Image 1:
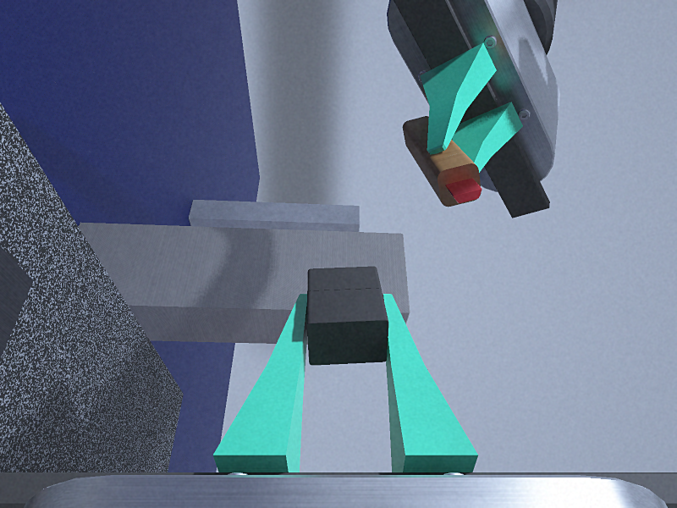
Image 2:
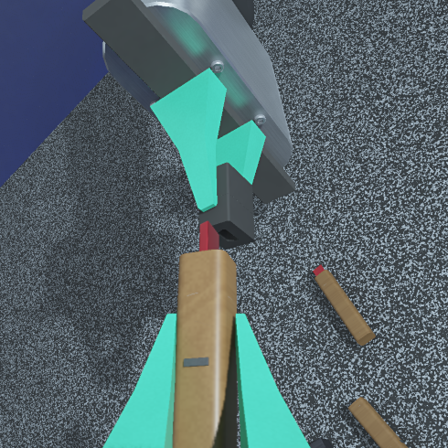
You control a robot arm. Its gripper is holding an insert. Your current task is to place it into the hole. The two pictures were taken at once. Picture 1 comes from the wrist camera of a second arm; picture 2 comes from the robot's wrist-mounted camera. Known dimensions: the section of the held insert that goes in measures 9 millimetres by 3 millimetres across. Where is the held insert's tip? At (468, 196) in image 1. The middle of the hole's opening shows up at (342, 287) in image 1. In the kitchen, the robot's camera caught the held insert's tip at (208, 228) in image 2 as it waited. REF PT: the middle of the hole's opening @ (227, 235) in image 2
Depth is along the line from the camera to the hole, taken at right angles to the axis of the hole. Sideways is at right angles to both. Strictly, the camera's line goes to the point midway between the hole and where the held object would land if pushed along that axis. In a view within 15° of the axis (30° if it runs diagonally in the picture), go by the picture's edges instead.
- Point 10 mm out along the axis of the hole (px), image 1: (340, 268)
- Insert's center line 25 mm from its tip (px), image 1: (447, 170)
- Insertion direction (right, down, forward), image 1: [0.06, 0.50, -0.87]
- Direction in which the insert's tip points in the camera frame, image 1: [0.06, 0.48, -0.88]
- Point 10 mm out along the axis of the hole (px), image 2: (227, 261)
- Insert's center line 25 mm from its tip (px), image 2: (207, 317)
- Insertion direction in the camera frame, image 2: [0.00, -0.92, 0.39]
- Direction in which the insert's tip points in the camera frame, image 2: [0.02, -0.92, 0.38]
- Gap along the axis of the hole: 20.1 mm
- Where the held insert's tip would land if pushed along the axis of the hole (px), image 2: (208, 166)
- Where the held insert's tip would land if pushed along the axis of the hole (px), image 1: (489, 226)
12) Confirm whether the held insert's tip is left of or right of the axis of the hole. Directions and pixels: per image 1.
Right
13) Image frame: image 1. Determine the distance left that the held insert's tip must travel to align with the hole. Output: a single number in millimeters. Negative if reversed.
43.0
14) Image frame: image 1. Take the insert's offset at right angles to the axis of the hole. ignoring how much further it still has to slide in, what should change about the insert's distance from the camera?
make it farther
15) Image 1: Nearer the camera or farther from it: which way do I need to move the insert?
Farther from it.
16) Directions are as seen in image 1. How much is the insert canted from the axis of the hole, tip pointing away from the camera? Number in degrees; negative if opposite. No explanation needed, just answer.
-1
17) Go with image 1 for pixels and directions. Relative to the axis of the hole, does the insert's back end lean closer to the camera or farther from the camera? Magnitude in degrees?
1° farther
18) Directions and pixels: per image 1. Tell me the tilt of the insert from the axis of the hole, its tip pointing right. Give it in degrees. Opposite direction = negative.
1
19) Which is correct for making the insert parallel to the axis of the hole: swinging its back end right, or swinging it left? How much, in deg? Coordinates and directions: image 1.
1° right
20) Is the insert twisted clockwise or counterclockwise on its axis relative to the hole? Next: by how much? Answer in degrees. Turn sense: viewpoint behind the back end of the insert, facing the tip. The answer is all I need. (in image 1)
13° clockwise
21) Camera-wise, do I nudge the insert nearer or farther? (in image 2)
farther
